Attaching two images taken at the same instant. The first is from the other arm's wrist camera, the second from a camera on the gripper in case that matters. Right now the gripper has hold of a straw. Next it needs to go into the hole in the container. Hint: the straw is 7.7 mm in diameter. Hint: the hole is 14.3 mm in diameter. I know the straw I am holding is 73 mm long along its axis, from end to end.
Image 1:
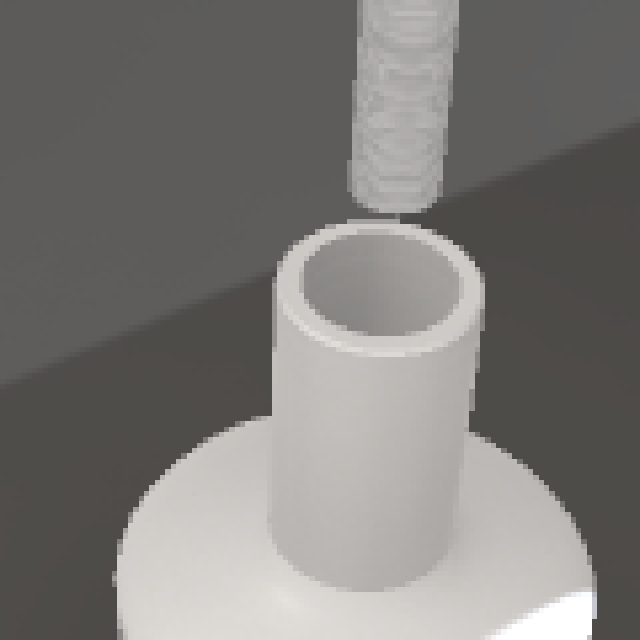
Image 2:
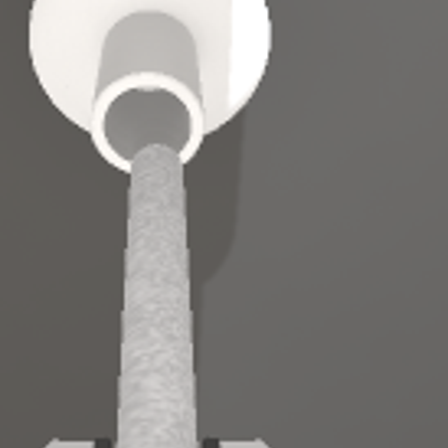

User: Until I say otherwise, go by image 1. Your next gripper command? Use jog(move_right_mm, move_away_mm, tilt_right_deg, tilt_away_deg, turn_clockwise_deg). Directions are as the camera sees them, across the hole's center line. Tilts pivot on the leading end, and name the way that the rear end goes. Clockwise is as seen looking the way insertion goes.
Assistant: jog(-0.5, 1.6, 0, 0, 0)
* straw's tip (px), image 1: (394, 186)
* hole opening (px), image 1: (381, 282)
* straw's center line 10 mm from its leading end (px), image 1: (402, 88)
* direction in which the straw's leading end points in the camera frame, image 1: [-0.05, 0.69, 0.72]
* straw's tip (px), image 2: (156, 167)
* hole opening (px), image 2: (147, 126)
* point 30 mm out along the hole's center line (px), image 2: (145, 230)
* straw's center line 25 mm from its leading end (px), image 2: (156, 267)
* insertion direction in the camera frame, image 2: [0.00, -0.53, 0.85]
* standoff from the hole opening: 12.0 mm
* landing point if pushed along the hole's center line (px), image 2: (156, 130)
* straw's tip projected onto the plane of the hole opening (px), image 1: (385, 294)
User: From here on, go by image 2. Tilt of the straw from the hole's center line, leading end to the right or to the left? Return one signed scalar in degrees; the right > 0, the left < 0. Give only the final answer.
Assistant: 0
